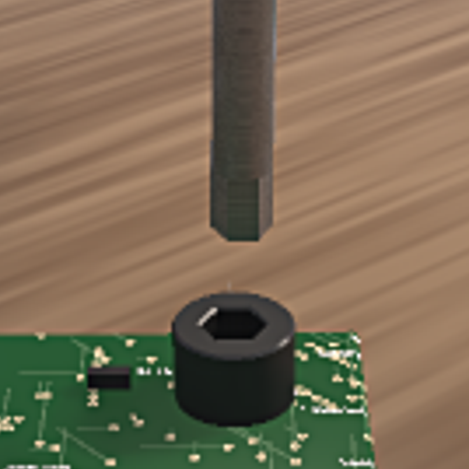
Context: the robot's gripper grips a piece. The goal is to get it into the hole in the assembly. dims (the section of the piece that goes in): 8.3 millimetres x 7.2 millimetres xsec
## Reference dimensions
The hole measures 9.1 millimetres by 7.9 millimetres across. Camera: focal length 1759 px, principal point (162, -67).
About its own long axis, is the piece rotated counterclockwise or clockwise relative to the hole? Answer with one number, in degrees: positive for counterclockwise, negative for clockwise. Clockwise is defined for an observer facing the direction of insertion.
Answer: +3
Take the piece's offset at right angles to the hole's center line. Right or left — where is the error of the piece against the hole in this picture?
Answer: Right
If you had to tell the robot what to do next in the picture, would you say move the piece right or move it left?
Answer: I'd say move it left.
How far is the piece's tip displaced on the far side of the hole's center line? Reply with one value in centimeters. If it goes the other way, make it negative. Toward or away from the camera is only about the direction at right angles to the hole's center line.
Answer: +0.02
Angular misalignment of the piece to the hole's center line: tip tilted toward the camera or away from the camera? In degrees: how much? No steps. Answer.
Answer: 3 degrees away
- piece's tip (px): (241, 229)
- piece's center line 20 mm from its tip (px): (242, 97)
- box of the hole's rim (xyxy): [202, 307, 264, 338]
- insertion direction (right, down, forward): [0.03, 0.94, 0.33]
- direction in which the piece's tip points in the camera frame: [0.01, 0.92, 0.39]
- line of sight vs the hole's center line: 58 degrees
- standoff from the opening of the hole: 1.43 cm
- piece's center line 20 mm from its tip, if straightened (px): (238, 93)
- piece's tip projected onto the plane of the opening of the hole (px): (242, 322)
